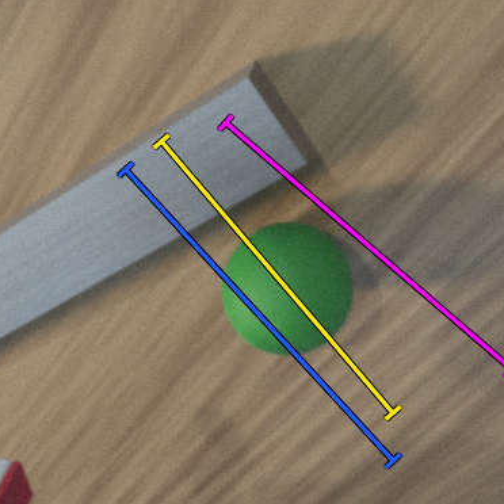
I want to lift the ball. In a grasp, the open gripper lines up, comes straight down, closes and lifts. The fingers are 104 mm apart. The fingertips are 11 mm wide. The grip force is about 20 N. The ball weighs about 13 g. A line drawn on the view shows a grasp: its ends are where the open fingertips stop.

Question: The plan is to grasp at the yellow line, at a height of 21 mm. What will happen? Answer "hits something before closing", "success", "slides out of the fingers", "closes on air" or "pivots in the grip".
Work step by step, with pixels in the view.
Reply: Open fingertips: [161, 141] and [392, 412]
Way in: clear.
The fingers overlap it by 14 mm from their tips.
Width at the pads: 33 mm
Once gripped, the pads press on it about 10° from head-on.
Weight: about 13 g
Center of mass: [288, 287], 1 mm horizontally from the middle of where it's gripped
The pads can hold that.
Answer: success
